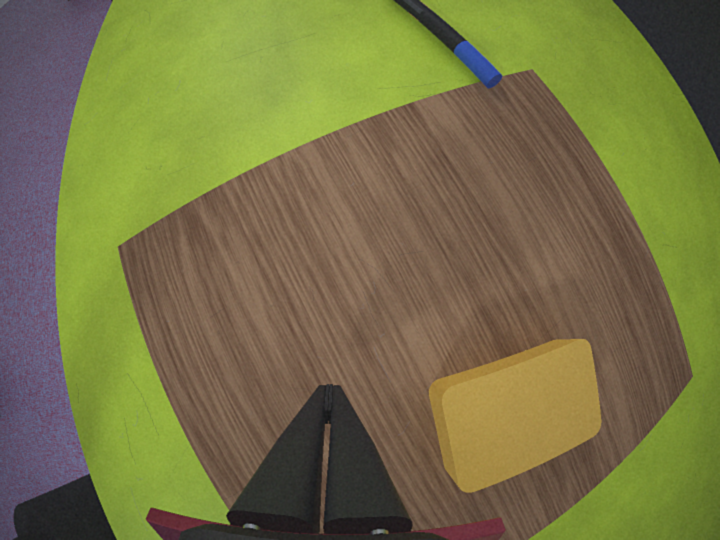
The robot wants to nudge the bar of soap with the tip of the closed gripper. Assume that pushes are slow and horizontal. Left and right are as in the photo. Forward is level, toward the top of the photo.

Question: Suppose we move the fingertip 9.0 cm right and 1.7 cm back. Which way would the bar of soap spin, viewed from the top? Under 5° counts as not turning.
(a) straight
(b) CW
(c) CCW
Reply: a

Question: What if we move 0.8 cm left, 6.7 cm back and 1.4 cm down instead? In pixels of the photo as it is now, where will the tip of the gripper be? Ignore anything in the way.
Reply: [319, 498]
